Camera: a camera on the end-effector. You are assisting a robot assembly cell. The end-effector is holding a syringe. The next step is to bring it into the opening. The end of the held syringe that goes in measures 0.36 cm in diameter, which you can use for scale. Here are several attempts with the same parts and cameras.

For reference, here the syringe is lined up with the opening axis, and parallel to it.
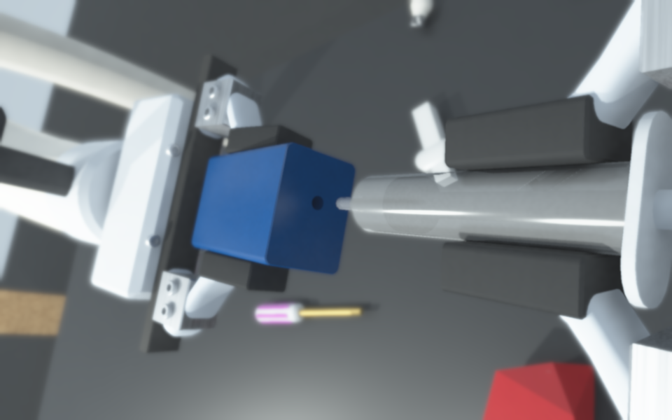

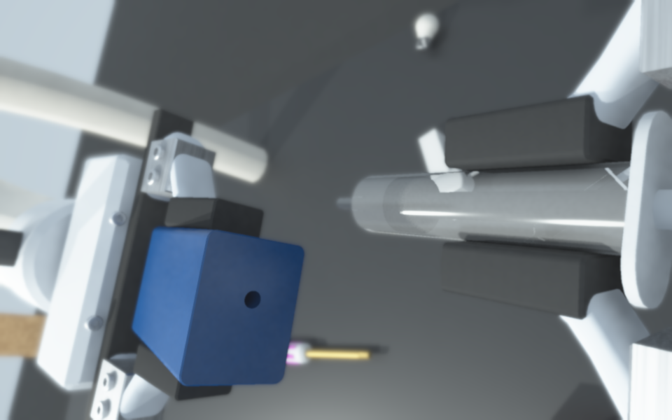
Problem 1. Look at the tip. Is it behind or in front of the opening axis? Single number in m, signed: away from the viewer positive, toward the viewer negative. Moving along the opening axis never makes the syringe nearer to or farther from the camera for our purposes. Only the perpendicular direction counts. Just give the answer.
0.0211
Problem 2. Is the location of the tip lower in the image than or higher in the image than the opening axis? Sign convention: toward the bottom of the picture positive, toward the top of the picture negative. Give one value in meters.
-0.0253
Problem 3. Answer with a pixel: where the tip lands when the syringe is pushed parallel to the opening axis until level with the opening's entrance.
(340, 203)

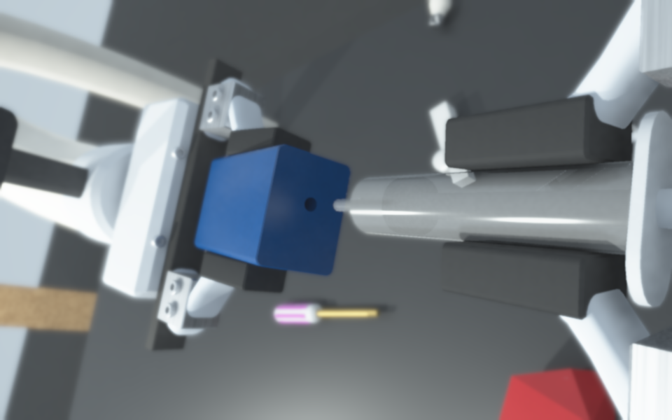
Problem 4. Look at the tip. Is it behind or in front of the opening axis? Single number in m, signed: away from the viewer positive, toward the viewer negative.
0.0010
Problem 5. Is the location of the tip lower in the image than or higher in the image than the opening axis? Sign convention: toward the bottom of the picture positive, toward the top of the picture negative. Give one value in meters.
0.0000
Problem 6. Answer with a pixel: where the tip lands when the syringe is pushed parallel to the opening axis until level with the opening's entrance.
(313, 204)

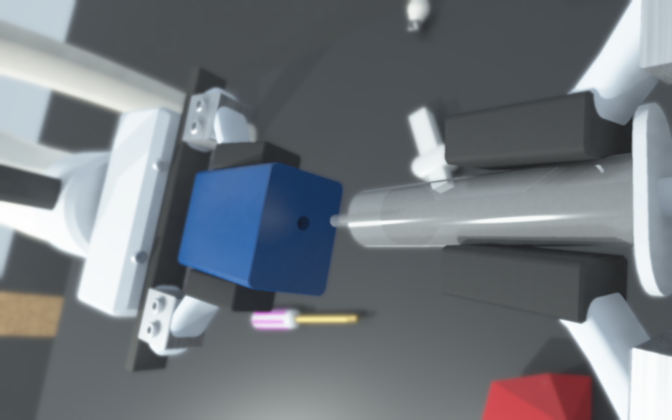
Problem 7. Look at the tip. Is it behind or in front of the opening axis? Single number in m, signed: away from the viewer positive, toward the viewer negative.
0.0025
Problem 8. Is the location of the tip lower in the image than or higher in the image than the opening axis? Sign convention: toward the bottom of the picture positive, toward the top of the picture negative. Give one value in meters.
-0.0013
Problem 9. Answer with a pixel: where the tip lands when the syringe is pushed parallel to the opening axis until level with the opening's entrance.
(311, 219)

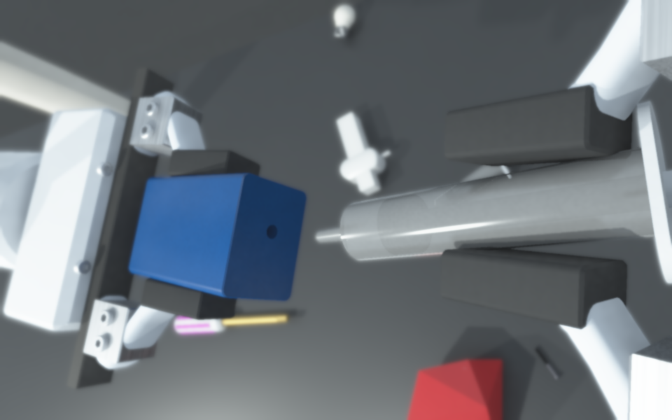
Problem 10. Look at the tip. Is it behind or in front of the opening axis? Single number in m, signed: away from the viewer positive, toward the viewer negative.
-0.0021
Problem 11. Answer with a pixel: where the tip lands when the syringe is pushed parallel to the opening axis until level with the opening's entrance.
(266, 231)

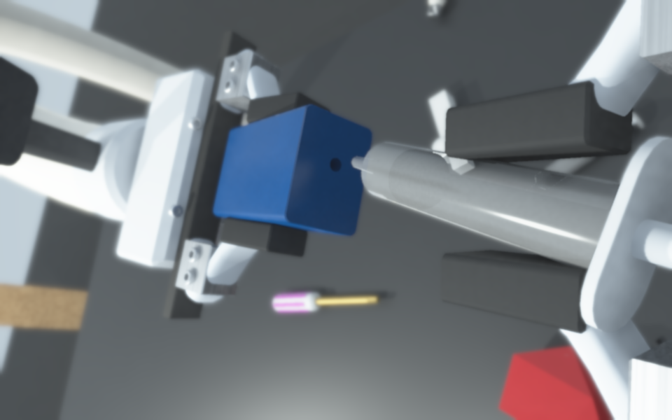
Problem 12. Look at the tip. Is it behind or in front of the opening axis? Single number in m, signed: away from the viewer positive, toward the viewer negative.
-0.0011
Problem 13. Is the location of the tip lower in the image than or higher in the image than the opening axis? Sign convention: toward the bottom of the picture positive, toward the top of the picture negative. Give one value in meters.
-0.0002
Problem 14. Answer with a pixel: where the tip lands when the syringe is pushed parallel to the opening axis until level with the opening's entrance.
(332, 164)

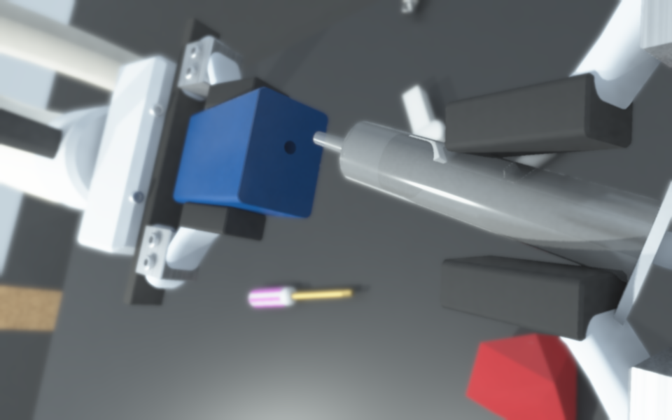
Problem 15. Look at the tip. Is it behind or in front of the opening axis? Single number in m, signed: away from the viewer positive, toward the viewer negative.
-0.0066
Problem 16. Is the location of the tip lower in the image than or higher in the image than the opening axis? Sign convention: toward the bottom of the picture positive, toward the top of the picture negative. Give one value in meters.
-0.0013
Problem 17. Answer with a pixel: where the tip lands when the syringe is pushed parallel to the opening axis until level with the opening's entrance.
(269, 146)

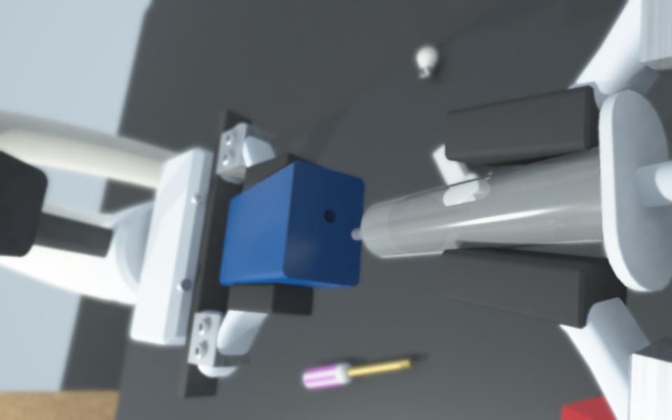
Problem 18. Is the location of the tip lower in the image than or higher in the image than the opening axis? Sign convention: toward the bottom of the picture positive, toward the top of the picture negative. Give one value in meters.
0.0067
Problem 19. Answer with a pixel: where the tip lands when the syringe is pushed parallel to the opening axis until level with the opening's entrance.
(335, 239)
